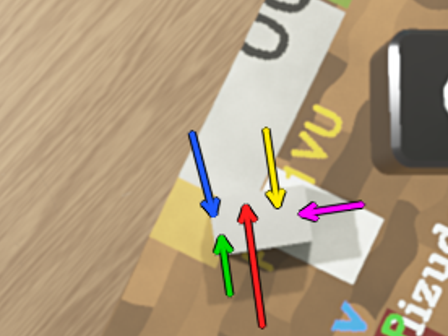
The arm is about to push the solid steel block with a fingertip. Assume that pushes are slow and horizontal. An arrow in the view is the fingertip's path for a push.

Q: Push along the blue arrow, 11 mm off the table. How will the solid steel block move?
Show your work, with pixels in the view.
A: The push goes from (192, 133) to (213, 214).
In the view, it goes mostly down.
The center of mass is at (261, 219).
The push's line passes left of the center of mass.
Pushing down, left of the center of mass, turns it counterclockwise.
Answer: It slides, and turns counterclockwise by about 30° (seen from above).
